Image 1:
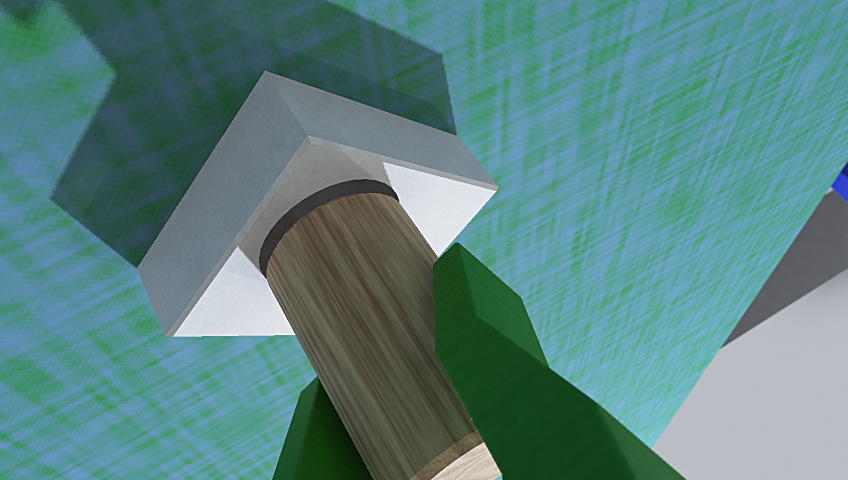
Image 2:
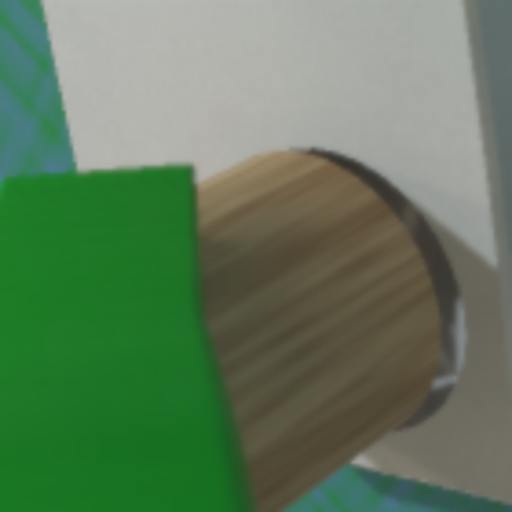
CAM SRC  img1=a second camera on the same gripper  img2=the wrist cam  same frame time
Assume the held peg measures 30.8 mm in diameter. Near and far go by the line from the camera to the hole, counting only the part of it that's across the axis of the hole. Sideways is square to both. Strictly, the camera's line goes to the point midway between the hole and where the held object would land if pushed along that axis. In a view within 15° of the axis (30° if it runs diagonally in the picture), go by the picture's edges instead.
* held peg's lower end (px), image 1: (334, 243)
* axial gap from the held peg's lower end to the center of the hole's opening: 1 mm
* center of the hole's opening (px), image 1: (332, 236)
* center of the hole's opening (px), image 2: (338, 294)
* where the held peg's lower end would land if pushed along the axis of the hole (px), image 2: (331, 286)
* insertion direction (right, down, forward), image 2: [0.69, -0.32, 0.64]
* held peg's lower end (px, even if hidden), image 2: (325, 290)
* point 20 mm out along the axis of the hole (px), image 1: (379, 312)
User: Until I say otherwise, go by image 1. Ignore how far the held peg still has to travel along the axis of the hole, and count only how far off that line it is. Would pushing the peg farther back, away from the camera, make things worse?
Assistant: Yes
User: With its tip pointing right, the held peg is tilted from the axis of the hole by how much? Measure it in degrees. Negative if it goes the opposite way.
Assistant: 0
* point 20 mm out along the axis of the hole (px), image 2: (206, 376)
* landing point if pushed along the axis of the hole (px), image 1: (332, 239)
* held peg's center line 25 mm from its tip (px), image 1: (395, 340)
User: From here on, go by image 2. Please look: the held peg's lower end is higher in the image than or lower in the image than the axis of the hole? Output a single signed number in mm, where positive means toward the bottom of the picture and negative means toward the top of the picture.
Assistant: -1
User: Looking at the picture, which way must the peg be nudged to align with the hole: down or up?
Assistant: Down
